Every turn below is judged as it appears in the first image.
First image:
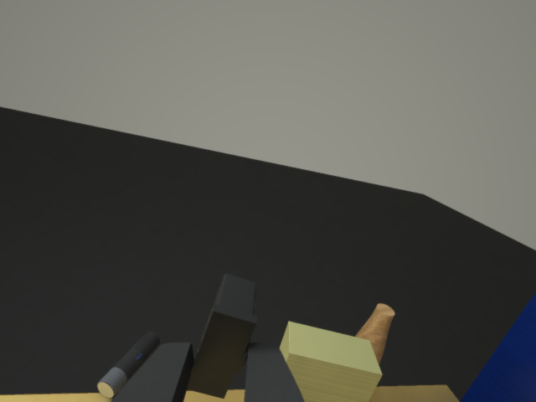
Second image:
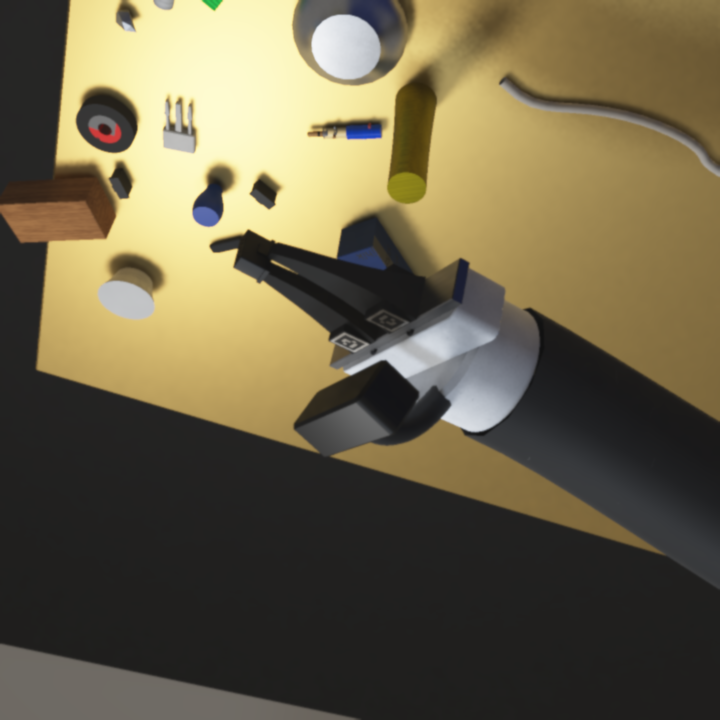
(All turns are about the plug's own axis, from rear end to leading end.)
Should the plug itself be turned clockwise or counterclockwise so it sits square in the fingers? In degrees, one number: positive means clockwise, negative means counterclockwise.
-20
